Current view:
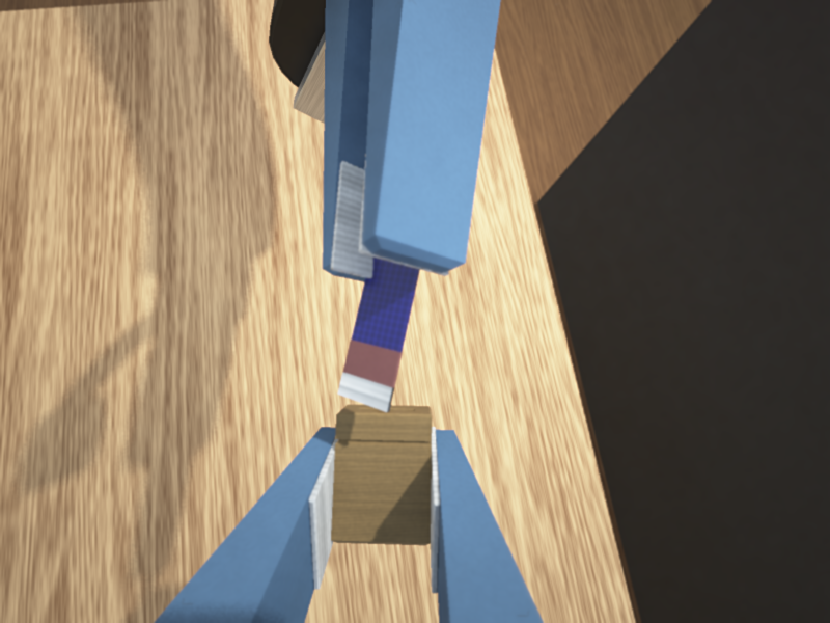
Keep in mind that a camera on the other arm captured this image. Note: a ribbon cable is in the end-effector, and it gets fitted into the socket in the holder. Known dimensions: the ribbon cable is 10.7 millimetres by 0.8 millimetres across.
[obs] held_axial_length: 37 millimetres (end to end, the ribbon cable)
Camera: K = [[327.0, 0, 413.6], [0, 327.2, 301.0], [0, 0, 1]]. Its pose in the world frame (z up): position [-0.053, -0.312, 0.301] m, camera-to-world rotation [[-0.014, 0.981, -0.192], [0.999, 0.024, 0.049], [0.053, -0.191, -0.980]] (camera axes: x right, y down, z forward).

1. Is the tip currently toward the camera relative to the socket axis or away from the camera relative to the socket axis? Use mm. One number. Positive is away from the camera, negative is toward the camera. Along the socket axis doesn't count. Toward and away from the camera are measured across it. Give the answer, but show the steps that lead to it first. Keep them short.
Tip at (362, 402), socket at (386, 408)
Gap along the axis ≈ 3.3 mm
Pushed straight in, it lands at (361, 422)
Its miss has a component of 13.3 px toward the camera
Scale that way ≈ 1.22 px/mm
Offset = 13.3 / 1.22 = 10.9 mm
Answer: -10.9
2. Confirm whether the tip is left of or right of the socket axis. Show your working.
Tip at (362, 402), socket at (386, 408)
Gap along the axis ≈ 3.3 mm
Pushed straight in, it lands at (361, 422)
Its miss has a component of 23.9 px left
Scale that way ≈ 5.31 px/mm
Offset = 23.9 / 5.31 = 4.5 mm
Answer: Left
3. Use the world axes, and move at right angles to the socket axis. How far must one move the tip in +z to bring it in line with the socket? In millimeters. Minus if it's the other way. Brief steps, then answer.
Move right ≈ 4.5 mm, along [0.00, 1.00, -0.06]
Move away from the camera ≈ 10.9 mm, along [-0.08, -0.06, -1.00]
z: 4.5 × -0.06 + 10.9 × -1.0 = -11.2 mm
Answer: -11.2
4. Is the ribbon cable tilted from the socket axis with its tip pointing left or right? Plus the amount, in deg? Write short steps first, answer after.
Tip at (362, 402)
20 mm back along its center line: (387, 290)
If it were straight, that would be at (366, 288)
The difference has a component of 21.5 px right
At about 5.59 px/mm, that's 21.5 / 5.59 = 3.8 mm
Its rear end leans asin(3.8 / 20) = 11° that way, so its tip points left
Answer: Left, 11°
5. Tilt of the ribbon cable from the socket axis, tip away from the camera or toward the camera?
Away
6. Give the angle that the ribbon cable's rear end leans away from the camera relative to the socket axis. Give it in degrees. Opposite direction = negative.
-2
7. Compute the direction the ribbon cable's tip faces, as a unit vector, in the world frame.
[0.98, -0.19, -0.11]
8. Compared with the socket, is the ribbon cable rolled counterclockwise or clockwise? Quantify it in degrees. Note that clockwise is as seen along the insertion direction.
Clockwise, 26°
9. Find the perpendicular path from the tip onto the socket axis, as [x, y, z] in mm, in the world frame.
[-0.9, 3.9, -11.1]
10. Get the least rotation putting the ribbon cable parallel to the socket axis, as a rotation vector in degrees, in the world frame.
[1, -2, 11]
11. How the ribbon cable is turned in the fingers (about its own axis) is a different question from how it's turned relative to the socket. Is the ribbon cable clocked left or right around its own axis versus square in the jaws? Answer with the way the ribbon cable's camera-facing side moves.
Right
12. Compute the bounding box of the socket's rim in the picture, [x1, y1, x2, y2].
[358, 407, 413, 410]
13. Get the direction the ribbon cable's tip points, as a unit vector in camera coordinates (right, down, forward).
[-0.21, 0.97, -0.09]
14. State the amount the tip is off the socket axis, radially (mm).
11.8 mm
